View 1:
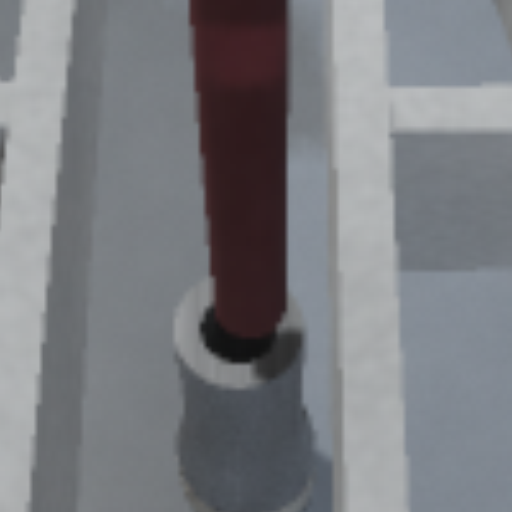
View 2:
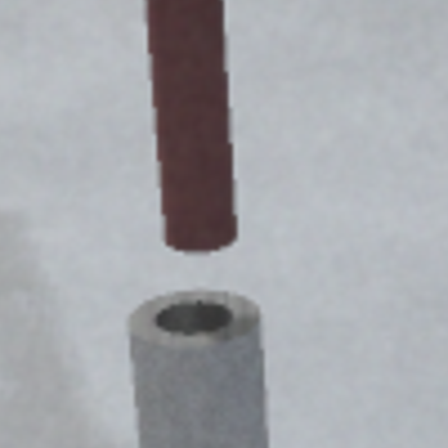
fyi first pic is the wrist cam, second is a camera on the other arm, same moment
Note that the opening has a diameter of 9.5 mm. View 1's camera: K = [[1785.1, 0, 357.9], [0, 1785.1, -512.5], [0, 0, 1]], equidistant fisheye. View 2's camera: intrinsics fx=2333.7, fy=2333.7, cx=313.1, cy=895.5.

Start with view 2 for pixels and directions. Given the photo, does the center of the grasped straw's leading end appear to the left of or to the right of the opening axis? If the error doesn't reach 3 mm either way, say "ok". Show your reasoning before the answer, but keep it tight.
Tip at (201,238), opening at (194,317)
Gap along the axis ≈ 10.3 mm
Pushed straight in, it lands at (206,320)
Its miss has a component of 12.4 px right
Scale that way ≈ 8.33 px/mm
Offset = 12.4 / 8.33 = 1.5 mm
Answer: ok
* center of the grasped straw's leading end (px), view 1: (250,305)
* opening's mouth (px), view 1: (239,328)
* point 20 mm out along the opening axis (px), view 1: (235,266)
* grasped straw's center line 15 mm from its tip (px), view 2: (191,111)
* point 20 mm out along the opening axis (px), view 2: (181,154)
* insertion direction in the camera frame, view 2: [0.04, 0.78, 0.62]
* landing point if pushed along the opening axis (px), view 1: (251,335)

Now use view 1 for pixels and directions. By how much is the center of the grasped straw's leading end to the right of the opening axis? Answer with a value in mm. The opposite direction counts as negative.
1.5

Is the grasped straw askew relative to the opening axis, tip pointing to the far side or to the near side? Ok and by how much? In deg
0 degrees
